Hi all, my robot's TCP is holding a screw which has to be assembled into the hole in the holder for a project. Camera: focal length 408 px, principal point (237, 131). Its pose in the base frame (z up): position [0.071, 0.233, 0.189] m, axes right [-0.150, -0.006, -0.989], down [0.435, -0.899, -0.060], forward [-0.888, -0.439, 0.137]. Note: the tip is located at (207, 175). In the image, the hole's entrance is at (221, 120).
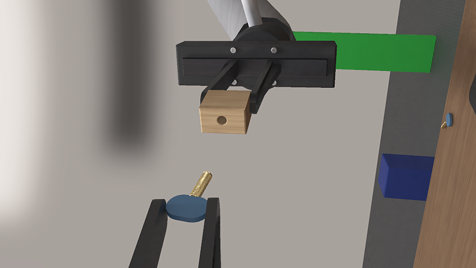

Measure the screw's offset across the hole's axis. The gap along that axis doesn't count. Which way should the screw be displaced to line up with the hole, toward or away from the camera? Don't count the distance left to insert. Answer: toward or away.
away

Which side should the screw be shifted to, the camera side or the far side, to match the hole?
The far side, 11.3 mm.

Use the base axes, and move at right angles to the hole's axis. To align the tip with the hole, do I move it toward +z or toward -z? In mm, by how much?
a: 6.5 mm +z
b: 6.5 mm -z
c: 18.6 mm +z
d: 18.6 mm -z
a

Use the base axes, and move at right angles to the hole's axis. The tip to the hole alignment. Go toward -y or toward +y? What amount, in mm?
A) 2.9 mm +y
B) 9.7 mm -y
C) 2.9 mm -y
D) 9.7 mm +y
B

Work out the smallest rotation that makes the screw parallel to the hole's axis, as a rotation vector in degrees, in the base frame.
[1, 9, 3]

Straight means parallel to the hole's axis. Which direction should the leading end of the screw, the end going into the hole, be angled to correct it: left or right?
left

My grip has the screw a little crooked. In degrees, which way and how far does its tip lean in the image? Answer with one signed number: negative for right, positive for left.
-7°

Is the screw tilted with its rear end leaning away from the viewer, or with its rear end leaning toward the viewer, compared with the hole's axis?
Away

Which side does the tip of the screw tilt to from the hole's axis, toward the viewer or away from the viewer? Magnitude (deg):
Toward, 5 degrees

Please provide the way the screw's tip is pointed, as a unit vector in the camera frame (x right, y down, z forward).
[0.30, -0.51, 0.81]

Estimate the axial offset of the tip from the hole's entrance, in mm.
62.5 mm

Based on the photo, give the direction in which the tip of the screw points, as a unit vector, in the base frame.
[-0.98, 0.11, -0.15]

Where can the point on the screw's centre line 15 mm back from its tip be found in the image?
(192, 200)

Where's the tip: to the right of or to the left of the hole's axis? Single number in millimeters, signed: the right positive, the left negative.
2.7

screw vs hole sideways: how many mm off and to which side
2.7 mm, right

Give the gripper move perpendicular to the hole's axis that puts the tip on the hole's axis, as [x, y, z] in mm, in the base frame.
[-0.6, -9.7, 6.5]
